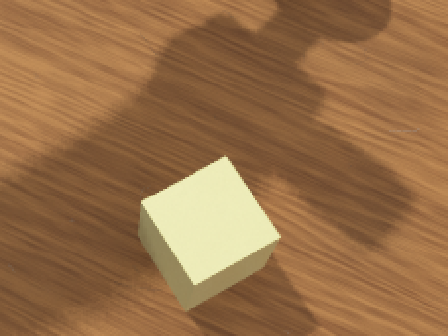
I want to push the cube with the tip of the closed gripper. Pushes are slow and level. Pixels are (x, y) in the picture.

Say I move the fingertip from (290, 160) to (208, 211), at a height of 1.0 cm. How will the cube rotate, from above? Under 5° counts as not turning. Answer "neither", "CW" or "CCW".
CCW
